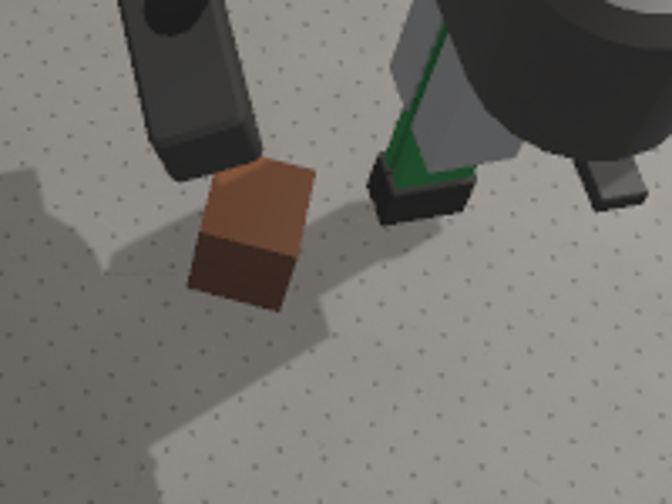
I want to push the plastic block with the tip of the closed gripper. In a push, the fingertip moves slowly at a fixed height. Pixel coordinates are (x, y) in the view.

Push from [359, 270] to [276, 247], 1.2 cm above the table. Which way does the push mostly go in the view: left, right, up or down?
left

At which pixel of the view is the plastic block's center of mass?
[250, 230]

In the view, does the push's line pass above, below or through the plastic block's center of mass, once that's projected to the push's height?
Through it

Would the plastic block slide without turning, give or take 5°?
Yes
